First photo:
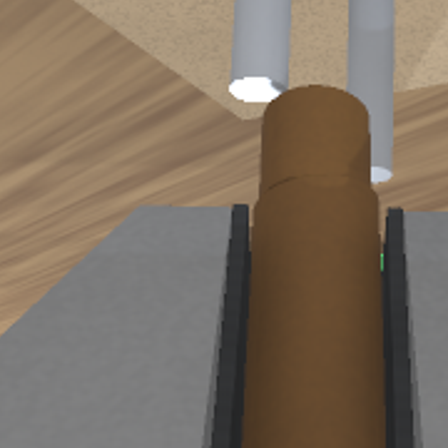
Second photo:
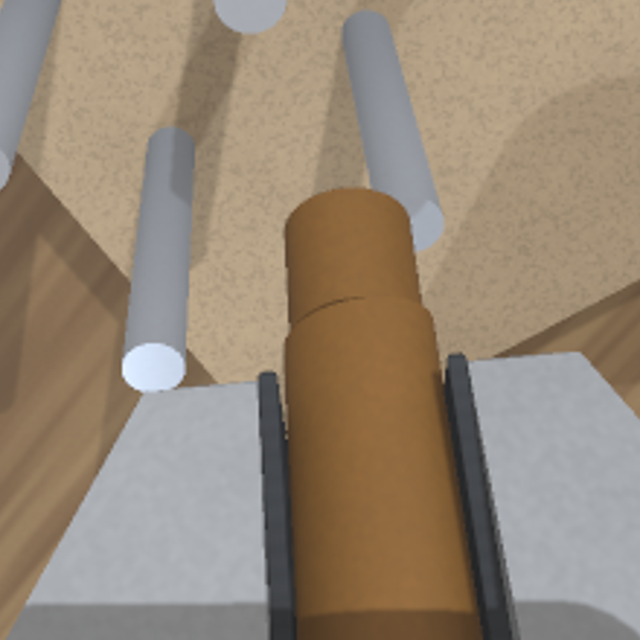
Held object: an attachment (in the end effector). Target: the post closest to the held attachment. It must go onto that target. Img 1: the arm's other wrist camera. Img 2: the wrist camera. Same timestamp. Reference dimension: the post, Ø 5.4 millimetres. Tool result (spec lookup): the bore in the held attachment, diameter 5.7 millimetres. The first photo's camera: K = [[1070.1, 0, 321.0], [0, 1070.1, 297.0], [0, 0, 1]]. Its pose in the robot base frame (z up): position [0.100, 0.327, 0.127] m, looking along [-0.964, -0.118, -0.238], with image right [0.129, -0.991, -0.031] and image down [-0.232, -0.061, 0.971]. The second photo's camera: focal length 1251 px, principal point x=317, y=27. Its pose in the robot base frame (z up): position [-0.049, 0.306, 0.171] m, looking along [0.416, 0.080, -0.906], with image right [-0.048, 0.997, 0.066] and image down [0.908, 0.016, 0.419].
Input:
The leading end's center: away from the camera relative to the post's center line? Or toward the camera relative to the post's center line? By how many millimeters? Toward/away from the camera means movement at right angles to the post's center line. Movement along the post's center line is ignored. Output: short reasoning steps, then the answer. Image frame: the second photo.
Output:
The second photo: leading end at x=347, y=226, post at x=411, y=225
The first photo: leading end at x=316, y=119, post at x=258, y=90
Let g be the gap along the axis, d the offset away from the second photo's camera, and s the offset to the right in the second photo
s ≈ -5.1 mm
In the second photo it looks -1.1 mm out along the axis: 0.57 g + 0.82 d + 0.04 s = -1.1
In the first photo it looks 2.4 mm out along the axis: 0.91 g - 0.41 d + 0.07 s = 2.4
Solving: g = 1.9 mm, d = -2.4 mm
Answer: 2.4 mm toward
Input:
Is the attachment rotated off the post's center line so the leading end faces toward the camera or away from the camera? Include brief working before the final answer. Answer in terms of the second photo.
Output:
Leading end at x=347, y=226
30 mm back along its center line: x=385, y=607
If it were straight, that would be at x=392, y=516
The difference has a component of 107.4 px away from the camera
At about 12.01 px/mm, that's 107.4 / 12.01 = 8.9 mm
Its tail end leans asin(8.9 / 30) = 17° that way, so its leading end points toward the camera
Answer: Toward
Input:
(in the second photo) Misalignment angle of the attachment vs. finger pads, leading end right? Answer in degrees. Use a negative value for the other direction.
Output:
1
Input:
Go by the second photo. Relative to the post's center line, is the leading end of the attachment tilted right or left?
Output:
Right
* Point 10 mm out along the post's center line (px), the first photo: x=253, y=192
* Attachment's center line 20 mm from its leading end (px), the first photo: x=314, y=301
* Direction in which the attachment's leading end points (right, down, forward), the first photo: [0.00, -0.85, 0.52]
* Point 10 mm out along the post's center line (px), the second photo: x=429, y=300
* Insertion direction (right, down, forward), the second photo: [-0.07, -0.42, 0.91]
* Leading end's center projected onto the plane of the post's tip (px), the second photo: x=345, y=212
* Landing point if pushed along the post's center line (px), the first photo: x=316, y=100
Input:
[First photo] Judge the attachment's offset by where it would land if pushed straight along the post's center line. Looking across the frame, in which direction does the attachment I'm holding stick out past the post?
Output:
To the right.
